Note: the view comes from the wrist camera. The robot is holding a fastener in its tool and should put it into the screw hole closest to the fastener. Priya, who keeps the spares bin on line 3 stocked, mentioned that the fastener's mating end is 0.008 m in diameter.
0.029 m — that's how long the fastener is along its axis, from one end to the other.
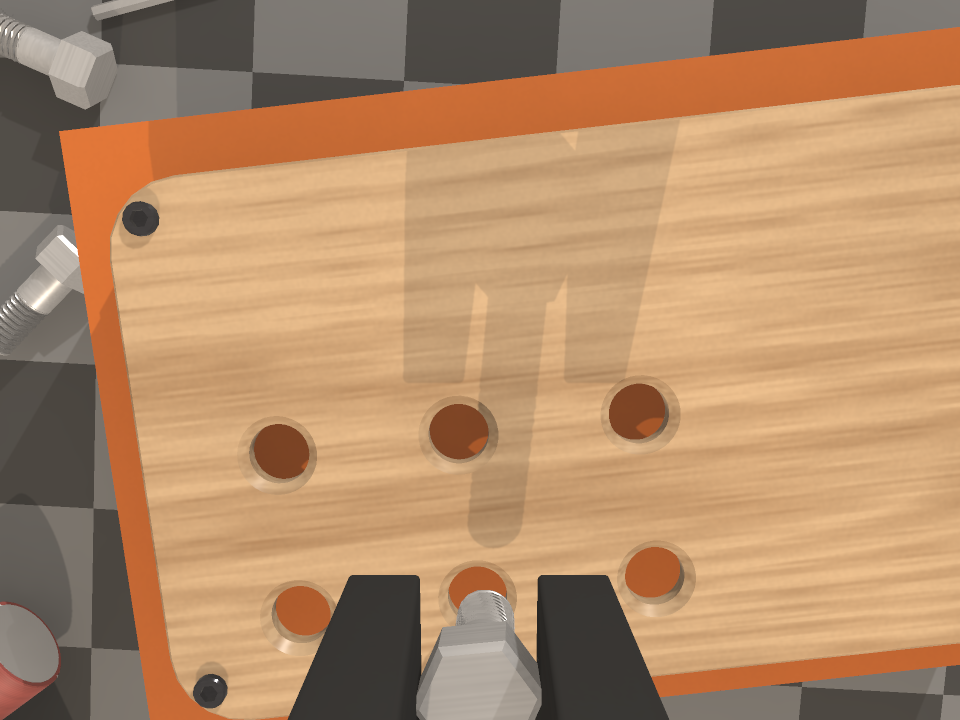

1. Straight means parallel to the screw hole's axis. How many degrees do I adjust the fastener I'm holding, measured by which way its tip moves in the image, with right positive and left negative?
-2°

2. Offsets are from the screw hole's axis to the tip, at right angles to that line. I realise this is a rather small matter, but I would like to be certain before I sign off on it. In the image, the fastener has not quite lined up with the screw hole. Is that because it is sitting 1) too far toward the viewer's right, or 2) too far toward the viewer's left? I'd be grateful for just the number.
1

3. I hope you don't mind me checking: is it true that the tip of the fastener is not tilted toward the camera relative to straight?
Yes

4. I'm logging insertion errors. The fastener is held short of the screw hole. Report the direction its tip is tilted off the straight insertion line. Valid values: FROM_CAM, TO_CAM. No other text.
FROM_CAM

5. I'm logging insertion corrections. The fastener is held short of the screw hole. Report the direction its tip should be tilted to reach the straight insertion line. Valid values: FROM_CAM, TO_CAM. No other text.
TO_CAM
